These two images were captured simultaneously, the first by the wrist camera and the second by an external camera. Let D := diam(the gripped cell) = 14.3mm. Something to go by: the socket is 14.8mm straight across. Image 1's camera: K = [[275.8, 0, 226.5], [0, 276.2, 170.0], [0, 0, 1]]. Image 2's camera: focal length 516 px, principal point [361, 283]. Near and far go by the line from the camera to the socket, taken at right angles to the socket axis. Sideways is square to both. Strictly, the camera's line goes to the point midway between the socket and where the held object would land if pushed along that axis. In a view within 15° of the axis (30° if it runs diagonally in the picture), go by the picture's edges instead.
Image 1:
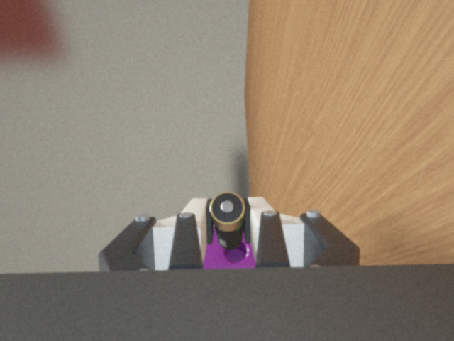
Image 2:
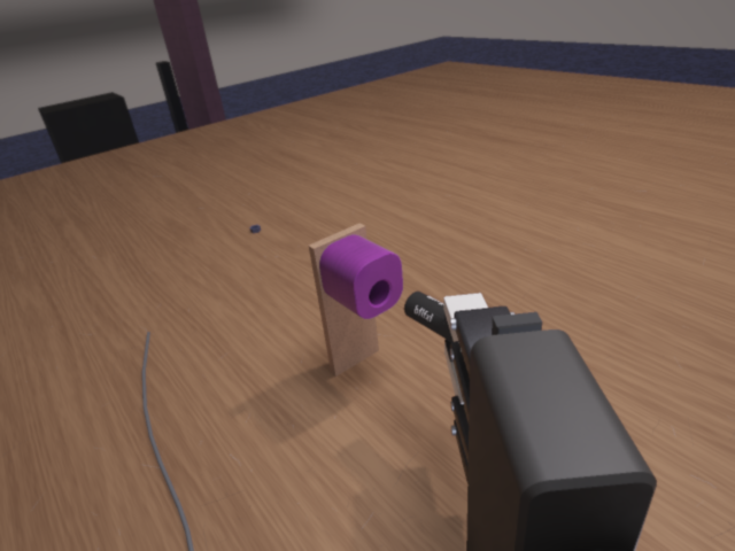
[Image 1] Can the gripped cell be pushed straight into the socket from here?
No. Move the gripped cell 3.4 mm right and 2.4 mm toward the bottom of the picture. Then push it straight in.
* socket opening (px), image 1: [235, 250]
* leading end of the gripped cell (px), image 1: [230, 237]
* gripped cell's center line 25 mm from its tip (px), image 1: [228, 224]
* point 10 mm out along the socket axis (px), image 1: [235, 247]
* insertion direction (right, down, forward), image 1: [0.02, 0.47, 0.88]
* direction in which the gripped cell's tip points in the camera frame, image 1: [0.03, 0.46, 0.89]
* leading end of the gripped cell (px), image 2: [413, 303]
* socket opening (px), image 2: [380, 293]
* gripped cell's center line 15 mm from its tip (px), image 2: [434, 315]
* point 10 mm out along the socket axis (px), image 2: [392, 300]
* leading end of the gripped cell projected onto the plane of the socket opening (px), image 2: [383, 286]
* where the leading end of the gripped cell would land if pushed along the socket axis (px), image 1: [230, 246]
